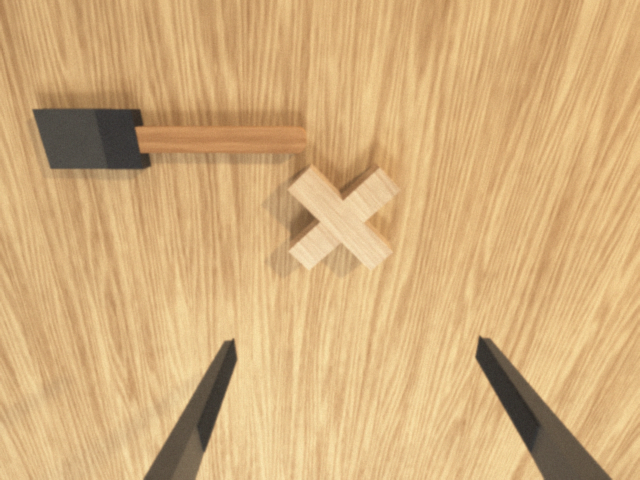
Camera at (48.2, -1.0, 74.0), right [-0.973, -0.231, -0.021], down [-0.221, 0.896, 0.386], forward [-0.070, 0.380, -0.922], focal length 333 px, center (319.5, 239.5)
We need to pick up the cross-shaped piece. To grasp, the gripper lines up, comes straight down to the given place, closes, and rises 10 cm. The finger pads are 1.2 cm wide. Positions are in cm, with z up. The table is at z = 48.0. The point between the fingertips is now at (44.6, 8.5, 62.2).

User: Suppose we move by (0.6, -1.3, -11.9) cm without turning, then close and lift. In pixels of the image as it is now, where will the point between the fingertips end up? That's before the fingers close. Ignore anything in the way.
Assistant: (340, 224)

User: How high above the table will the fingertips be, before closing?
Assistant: 2.2 cm

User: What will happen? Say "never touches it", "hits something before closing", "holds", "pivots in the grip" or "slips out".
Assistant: never touches it

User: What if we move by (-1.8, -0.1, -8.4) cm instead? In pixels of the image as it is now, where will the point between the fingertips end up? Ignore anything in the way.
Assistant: (371, 267)

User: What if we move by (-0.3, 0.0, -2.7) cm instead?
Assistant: (356, 312)

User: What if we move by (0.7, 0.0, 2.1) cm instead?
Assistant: (342, 381)

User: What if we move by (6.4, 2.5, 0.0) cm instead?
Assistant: (205, 361)
